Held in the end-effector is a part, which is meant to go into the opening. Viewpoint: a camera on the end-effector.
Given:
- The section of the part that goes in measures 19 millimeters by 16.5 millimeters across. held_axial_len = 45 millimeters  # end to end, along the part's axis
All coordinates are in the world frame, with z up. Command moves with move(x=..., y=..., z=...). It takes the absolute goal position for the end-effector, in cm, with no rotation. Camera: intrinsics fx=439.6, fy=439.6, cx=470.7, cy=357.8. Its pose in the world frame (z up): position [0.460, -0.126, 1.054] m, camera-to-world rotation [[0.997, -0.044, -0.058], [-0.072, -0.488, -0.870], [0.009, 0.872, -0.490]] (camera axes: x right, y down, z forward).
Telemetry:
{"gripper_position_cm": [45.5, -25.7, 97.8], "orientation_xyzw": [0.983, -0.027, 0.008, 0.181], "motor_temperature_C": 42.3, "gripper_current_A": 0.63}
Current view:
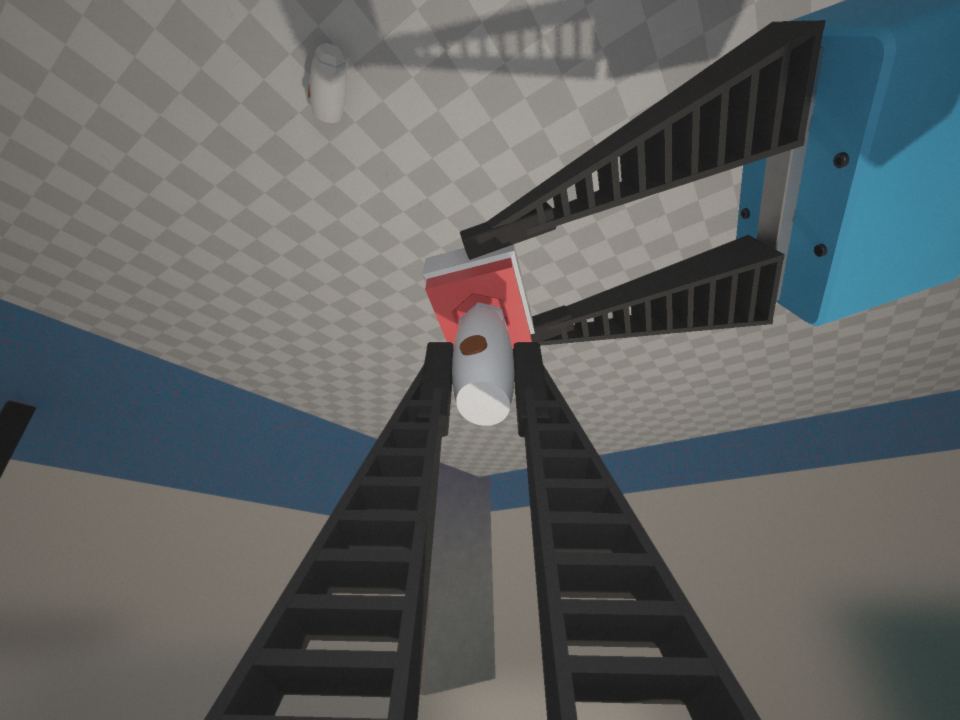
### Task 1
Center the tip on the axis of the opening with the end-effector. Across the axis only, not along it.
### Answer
move(x=45.4, y=-25.8, z=97.8)

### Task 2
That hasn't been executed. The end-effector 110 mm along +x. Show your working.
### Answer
Now at [45.5, -25.7, 97.8]
Move by [11.0, 0.0, 0.0]
x: 45.5 + 11.0 = 56.5
y: -25.7 + 0.0 = -25.7
z: 97.8 + 0.0 = 97.8
=> move(x=56.5, y=-25.7, z=97.8)

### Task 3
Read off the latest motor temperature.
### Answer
42.3 C
